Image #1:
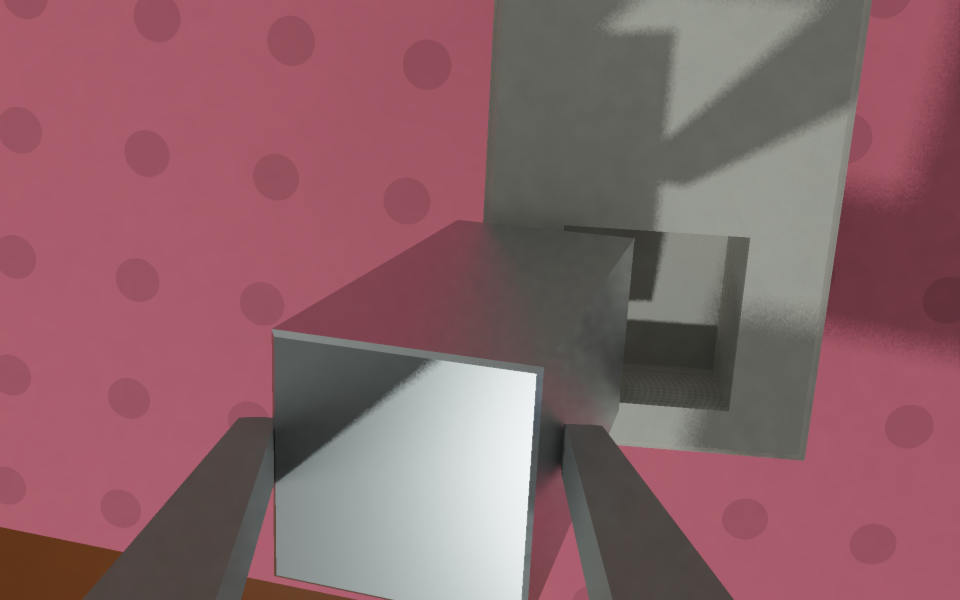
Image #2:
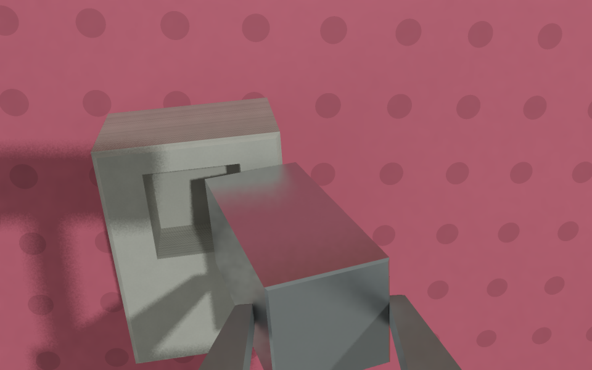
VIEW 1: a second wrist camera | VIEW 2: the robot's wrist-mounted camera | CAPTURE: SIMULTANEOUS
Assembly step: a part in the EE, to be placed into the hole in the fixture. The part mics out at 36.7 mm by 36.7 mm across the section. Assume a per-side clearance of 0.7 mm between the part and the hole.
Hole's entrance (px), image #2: (197, 212)
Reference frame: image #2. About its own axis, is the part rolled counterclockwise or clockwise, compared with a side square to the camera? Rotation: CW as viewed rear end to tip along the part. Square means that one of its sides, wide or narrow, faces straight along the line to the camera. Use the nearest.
Clockwise
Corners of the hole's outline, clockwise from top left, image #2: (142, 174), (239, 163), (249, 247), (157, 259)
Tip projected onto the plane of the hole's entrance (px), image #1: (539, 308)
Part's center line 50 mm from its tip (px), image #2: (294, 272)
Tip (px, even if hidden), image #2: (254, 211)
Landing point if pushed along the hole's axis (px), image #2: (254, 207)
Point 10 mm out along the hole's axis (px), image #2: (197, 223)
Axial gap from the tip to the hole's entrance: 4.4 mm
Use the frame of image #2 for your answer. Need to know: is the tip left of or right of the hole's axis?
Right
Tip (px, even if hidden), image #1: (539, 314)
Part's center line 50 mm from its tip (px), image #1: (469, 396)
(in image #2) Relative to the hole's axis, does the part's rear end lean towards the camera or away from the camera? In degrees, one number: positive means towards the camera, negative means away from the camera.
1
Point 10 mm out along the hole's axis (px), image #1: (651, 333)
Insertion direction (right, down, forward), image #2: [-0.14, -0.40, 0.91]
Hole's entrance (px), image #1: (647, 319)
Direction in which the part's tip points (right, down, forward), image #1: [0.28, -0.25, 0.93]
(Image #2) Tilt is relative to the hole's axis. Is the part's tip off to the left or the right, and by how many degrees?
The left, 11°
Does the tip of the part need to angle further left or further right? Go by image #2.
Further right
